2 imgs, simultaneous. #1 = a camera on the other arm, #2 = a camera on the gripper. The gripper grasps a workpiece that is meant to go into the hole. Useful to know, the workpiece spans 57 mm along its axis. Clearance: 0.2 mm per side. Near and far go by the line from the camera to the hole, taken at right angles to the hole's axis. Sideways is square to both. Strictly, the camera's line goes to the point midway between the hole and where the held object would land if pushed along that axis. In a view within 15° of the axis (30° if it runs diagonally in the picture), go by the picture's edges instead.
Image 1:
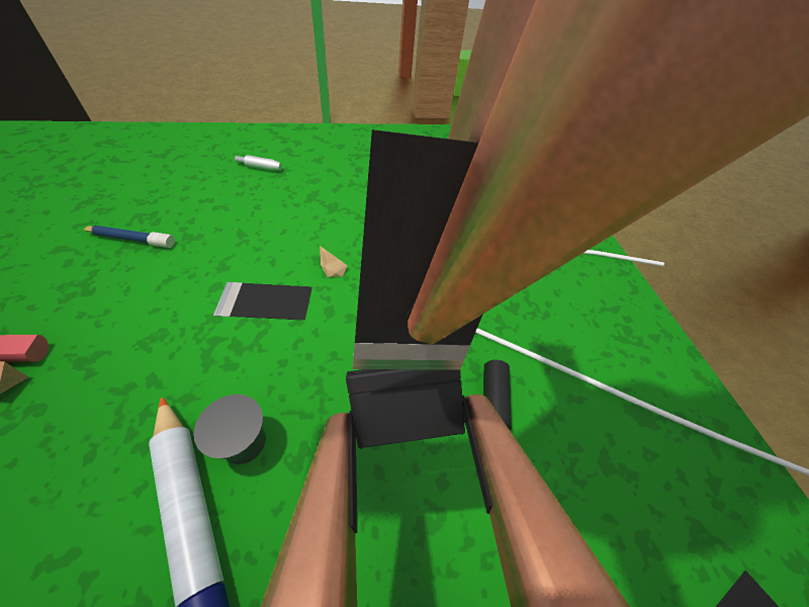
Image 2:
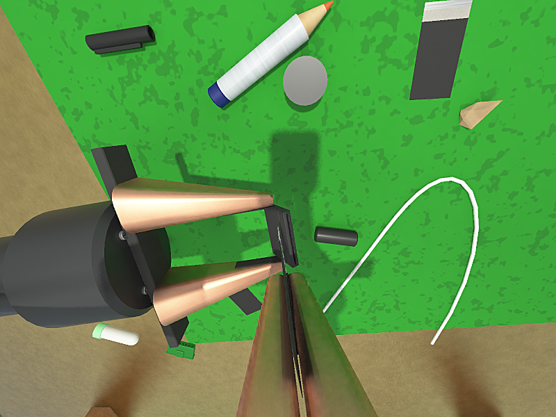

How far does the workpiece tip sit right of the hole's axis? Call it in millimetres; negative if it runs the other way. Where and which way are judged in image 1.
1.3
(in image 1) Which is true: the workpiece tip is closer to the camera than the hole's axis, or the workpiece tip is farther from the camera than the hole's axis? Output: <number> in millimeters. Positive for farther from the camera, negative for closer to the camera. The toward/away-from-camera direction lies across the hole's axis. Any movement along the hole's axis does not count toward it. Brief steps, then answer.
Image 1: tip at [407, 368], hole at [402, 366]
Image 2: tip at [282, 249], hole at [291, 240]
Let g be the gap along the axis, d the offset away from image 1's camera, and s the offset to the right in image 1
s ≈ 1.3 mm
In image 1 it looks -0.7 mm out along the axis: 0.9 g + 0.44 d = -0.7
In image 2 it looks 6.4 mm across the axis (down is positive): -0.71 d + 0.71 s = 6.4
Solving: g = 3.0 mm, d = -7.7 mm
Answer: -7.7
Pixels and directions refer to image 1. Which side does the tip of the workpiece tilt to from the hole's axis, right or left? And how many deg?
Left, 13°
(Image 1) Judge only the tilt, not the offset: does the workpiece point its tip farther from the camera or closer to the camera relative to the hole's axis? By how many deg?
Farther, 27°
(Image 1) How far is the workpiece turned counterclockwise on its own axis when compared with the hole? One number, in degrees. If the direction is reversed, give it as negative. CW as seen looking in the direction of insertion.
2
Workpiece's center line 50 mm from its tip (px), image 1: [453, 185]
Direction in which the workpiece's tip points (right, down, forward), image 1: [-0.15, 0.73, 0.67]
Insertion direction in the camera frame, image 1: [0.11, 0.95, 0.28]
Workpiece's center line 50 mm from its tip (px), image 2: [294, 351]
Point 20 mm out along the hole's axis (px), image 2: [315, 253]
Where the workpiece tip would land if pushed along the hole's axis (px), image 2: [279, 247]
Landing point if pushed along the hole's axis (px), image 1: [409, 379]
